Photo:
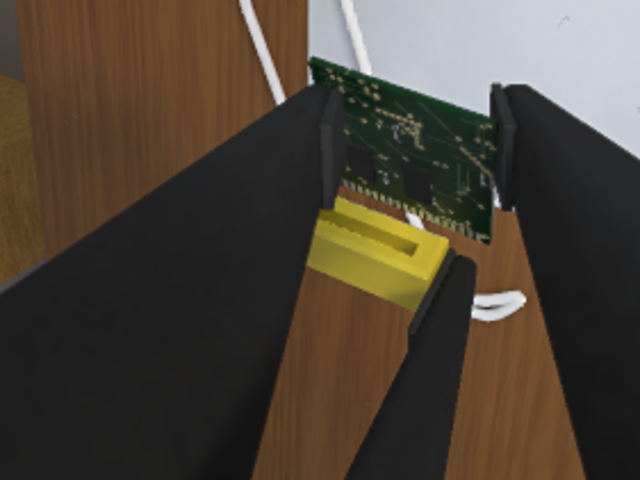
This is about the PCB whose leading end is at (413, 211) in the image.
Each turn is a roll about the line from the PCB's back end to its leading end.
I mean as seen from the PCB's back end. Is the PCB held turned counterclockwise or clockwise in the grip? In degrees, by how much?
clockwise, 25°
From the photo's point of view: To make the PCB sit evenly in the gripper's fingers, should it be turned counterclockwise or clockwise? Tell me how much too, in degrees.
counterclockwise, 25°
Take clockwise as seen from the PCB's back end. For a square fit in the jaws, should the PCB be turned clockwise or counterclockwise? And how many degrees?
counterclockwise, 25°
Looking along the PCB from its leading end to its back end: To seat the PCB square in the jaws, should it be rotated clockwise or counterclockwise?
clockwise
